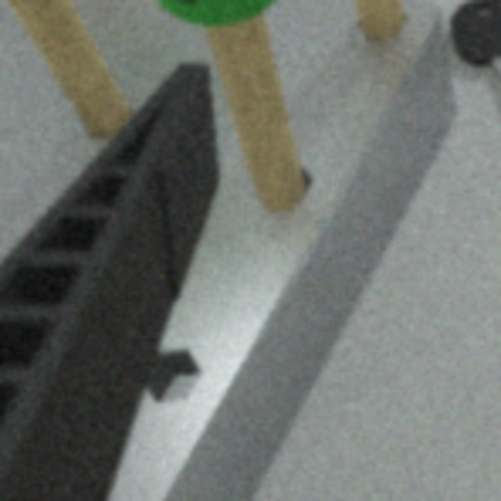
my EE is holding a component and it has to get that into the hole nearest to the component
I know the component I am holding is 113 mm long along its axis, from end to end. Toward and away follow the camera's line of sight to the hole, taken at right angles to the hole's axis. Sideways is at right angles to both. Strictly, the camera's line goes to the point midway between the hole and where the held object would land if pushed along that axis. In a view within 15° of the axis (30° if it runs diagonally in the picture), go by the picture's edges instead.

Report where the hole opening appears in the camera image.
(285, 183)
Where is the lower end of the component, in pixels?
(281, 194)
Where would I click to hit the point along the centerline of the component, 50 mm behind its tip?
(241, 45)
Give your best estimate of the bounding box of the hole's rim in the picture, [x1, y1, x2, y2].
[260, 162, 310, 205]
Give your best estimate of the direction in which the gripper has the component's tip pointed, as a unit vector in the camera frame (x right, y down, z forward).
[0.01, 0.55, 0.84]
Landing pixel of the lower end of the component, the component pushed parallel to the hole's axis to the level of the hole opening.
(281, 195)
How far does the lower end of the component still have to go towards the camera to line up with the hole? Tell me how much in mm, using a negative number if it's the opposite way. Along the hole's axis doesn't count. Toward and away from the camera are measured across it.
-2
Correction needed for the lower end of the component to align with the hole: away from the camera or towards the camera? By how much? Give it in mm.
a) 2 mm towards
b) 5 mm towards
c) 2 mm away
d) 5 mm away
c
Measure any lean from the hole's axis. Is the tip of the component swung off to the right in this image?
No.
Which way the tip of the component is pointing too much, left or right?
It points too much to the left.
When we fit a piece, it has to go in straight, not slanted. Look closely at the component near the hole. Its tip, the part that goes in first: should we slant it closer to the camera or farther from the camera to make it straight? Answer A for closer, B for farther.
A
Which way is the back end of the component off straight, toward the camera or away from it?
Toward the camera, by 2°.
